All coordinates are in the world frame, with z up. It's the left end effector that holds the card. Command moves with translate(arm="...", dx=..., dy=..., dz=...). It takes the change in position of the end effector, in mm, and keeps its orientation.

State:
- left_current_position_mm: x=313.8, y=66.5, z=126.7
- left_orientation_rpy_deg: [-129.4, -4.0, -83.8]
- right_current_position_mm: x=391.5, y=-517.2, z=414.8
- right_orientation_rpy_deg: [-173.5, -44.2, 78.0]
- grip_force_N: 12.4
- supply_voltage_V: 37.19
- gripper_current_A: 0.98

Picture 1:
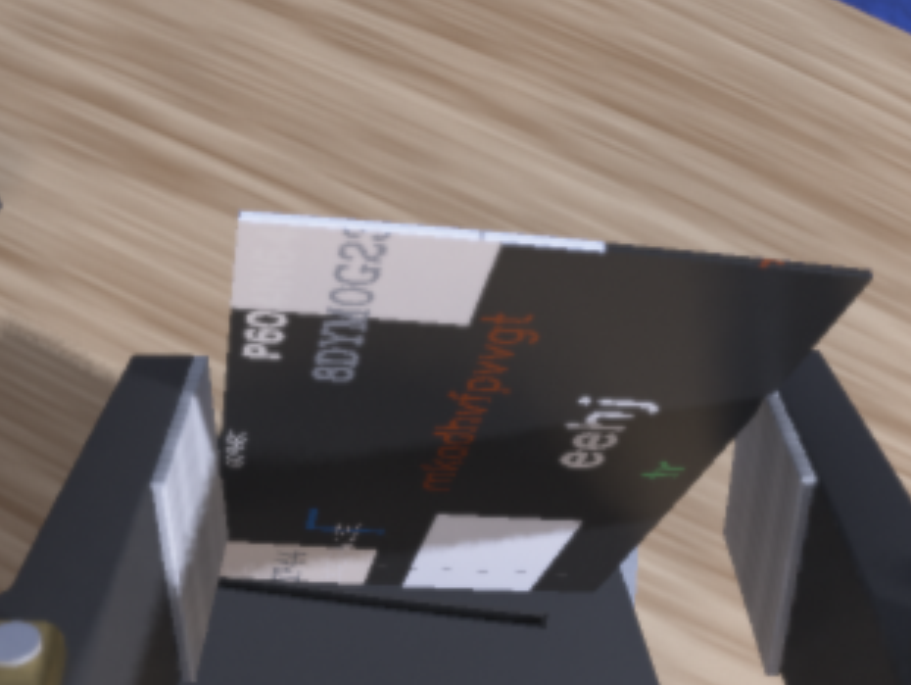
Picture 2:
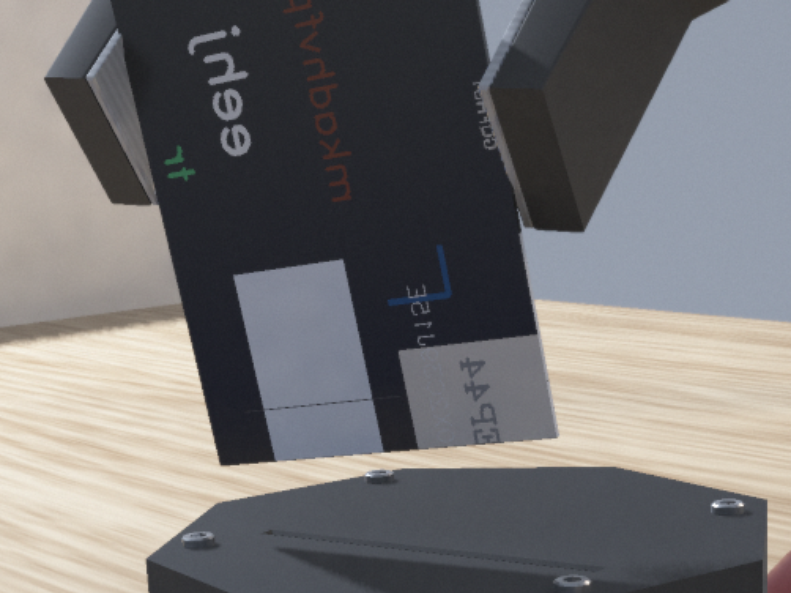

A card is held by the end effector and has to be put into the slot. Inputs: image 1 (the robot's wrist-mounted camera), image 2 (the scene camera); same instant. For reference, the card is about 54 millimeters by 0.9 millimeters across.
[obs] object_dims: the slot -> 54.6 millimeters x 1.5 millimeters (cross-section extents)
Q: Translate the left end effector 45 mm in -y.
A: translate(arm="left", dx=0.0, dy=-45.0, dz=0.0)

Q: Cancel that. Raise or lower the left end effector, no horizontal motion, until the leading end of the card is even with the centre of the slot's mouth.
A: translate(arm="left", dx=0.0, dy=0.0, dz=-13.3)
